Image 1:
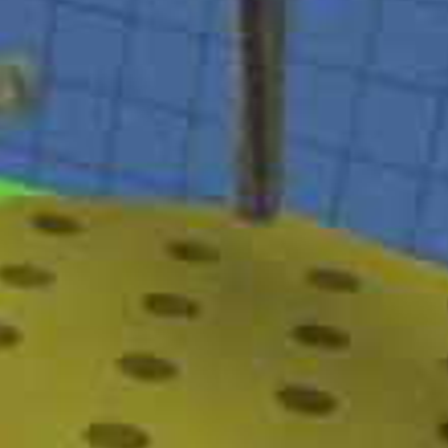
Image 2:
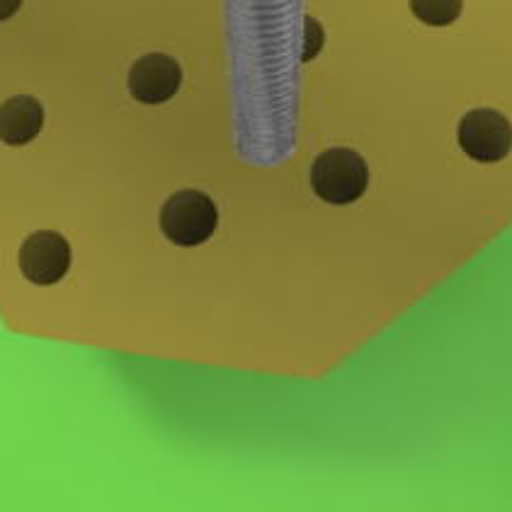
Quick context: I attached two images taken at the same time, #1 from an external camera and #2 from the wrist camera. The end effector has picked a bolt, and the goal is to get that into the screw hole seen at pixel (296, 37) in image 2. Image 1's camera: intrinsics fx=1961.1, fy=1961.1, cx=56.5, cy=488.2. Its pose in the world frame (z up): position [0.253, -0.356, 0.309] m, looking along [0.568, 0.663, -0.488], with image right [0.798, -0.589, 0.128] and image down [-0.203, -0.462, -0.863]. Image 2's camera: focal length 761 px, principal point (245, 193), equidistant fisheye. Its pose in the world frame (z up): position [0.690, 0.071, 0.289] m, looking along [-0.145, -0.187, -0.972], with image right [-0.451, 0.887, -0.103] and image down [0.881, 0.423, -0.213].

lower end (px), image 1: (256, 212)
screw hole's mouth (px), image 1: (171, 305)
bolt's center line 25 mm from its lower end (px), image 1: (257, 139)
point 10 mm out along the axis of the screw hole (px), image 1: (176, 274)
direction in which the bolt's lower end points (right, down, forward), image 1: [0.06, 0.75, 0.66]
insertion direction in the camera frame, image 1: [-0.13, 0.86, 0.49]
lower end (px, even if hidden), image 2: (265, 141)
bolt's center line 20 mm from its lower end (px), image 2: (264, 96)
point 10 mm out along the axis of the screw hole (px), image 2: (295, 23)
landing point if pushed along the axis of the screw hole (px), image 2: (270, 161)
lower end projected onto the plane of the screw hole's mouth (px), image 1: (244, 274)

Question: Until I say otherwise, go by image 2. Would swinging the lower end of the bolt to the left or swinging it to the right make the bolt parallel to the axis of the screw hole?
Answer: right

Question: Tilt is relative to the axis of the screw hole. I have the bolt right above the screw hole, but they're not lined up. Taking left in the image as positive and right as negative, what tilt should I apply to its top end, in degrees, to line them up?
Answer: 6°

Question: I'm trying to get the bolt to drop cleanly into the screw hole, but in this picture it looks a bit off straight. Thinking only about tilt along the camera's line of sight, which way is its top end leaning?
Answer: Away from the camera

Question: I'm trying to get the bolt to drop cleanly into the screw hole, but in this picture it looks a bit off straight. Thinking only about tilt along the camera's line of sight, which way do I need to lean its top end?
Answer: Toward the camera

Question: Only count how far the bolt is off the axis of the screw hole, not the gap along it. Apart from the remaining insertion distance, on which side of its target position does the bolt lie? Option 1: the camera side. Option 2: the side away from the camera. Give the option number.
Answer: 1

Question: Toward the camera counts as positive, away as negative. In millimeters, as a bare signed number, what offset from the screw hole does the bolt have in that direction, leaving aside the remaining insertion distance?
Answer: 36.1

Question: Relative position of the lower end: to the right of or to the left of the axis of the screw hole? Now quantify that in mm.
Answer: 13.1 mm left

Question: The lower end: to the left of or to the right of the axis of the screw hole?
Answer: left

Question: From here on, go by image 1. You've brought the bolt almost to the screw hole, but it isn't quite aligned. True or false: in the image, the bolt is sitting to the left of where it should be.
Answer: False

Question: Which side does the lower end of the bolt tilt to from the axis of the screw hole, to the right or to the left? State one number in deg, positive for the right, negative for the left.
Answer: 9

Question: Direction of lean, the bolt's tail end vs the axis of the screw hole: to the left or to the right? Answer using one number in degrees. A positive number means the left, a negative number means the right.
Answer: 9
